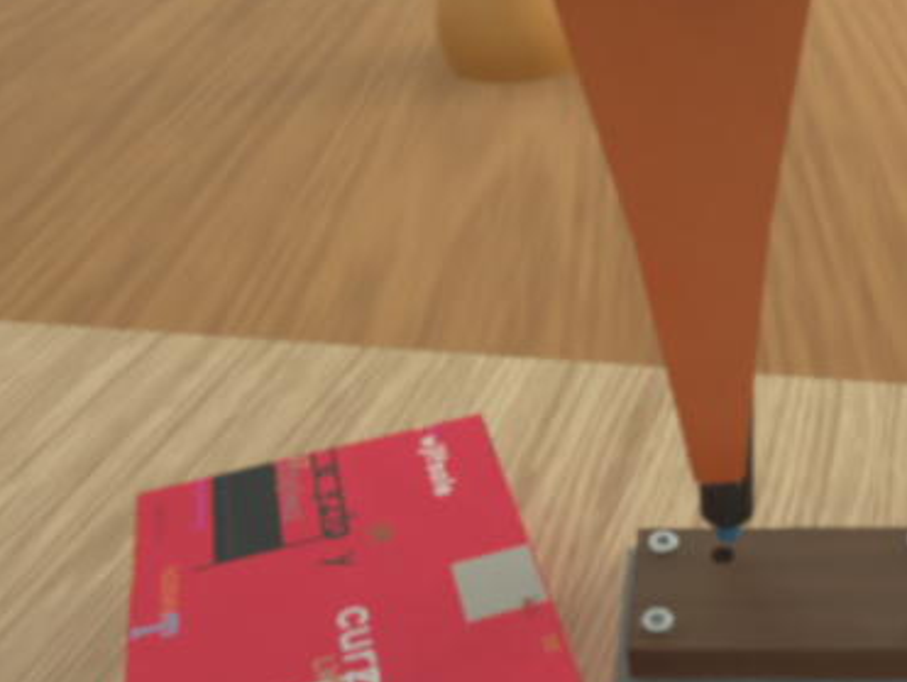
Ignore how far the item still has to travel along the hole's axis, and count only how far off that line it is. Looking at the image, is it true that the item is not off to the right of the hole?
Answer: No
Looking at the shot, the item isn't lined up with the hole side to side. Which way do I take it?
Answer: Left
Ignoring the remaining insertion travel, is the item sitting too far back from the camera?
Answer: Yes.
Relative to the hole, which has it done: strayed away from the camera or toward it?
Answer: away
